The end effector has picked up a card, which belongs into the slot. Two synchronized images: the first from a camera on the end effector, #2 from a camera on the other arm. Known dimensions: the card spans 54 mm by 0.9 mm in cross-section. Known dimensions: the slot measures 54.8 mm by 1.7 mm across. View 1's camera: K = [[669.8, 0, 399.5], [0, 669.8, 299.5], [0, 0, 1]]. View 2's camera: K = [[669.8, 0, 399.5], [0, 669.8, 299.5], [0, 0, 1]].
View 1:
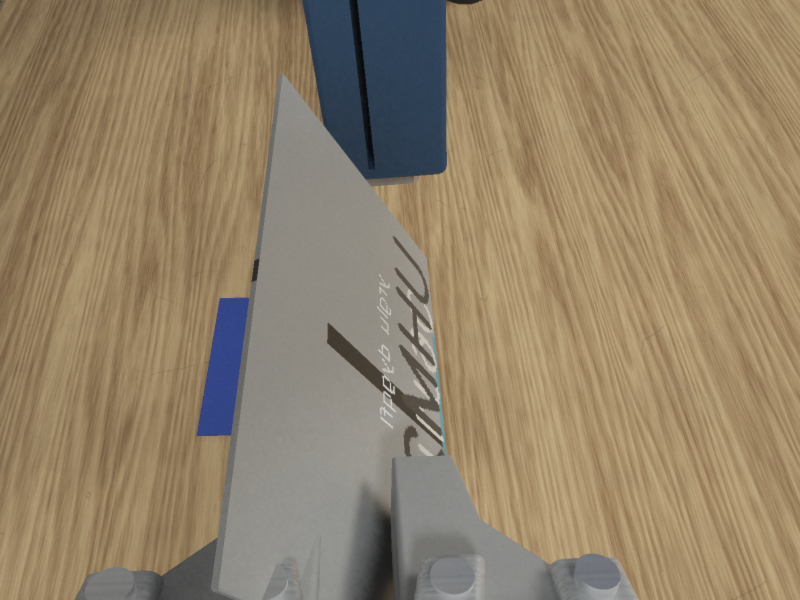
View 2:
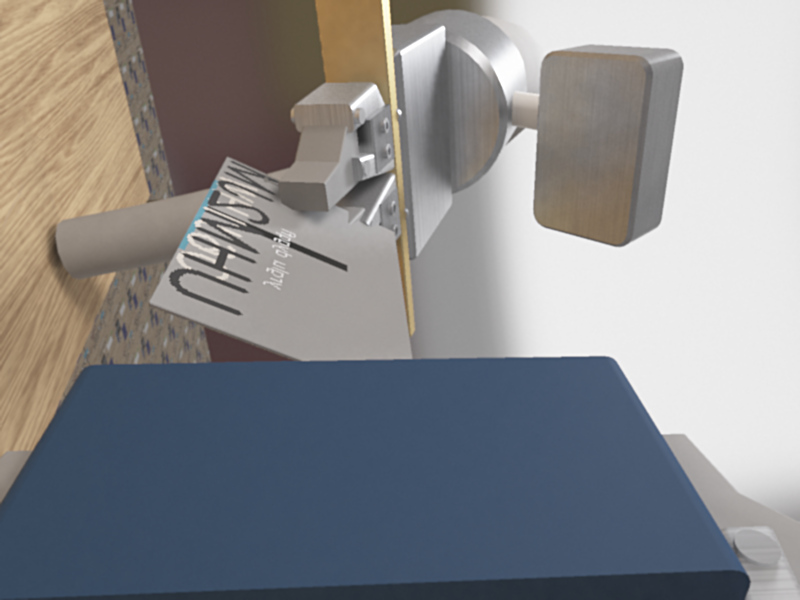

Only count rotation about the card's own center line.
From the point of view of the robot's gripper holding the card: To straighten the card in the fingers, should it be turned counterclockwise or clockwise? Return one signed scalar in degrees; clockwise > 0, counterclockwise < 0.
+32

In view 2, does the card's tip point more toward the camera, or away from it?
Toward

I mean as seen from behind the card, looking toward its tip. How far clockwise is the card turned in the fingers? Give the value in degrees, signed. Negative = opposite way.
-32

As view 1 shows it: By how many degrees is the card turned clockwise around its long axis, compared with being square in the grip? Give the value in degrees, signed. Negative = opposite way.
-32
